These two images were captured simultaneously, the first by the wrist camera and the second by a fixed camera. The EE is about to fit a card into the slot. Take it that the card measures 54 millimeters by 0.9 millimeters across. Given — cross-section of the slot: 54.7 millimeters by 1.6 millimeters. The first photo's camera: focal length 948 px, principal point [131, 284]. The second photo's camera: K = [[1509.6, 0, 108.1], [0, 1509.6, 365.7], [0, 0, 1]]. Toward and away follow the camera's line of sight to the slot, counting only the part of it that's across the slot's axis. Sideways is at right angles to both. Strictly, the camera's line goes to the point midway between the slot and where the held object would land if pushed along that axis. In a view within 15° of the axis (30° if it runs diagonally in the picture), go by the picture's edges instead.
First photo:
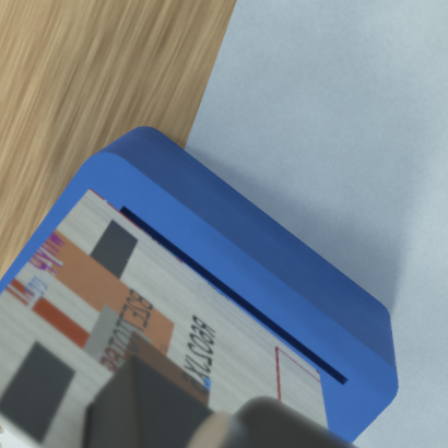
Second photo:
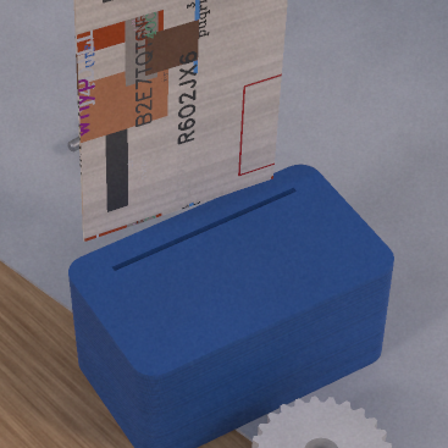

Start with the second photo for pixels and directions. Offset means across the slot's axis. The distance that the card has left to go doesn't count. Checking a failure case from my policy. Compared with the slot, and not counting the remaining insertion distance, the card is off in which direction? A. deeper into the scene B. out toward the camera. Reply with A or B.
B
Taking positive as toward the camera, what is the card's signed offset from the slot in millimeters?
+1.9 mm
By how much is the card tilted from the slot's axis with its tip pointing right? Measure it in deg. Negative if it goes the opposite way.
-2.1
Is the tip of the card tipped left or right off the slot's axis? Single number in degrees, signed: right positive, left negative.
-2.1
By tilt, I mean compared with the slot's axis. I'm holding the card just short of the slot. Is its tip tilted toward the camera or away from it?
Toward the camera.
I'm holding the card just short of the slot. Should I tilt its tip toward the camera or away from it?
Away from the camera.
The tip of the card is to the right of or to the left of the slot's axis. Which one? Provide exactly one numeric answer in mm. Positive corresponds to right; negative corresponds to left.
-6.5
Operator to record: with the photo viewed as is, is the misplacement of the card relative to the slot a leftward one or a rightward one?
Leftward
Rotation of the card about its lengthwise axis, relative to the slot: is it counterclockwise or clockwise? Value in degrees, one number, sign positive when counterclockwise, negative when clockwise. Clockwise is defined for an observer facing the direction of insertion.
-2.4
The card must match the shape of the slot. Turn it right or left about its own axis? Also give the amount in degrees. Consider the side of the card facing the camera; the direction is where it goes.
right, 2.4°
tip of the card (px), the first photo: [204, 282]
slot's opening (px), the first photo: [233, 295]
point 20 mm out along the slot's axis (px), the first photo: [220, 330]
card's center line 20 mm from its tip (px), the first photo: [198, 318]
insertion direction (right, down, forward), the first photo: [0.21, -0.29, 0.93]
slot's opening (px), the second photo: [205, 228]
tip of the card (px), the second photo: [180, 209]
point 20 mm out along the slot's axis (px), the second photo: [205, 172]
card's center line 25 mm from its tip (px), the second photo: [181, 130]
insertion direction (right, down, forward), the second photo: [0.05, 0.62, 0.78]
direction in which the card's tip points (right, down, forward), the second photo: [0.02, 0.69, 0.73]
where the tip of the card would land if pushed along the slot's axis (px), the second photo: [180, 234]
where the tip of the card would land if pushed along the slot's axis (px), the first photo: [211, 268]
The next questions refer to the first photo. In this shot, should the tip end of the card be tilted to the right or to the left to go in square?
It should be tilted to the right.
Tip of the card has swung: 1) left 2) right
1
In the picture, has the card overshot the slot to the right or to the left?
It has overshot to the left.
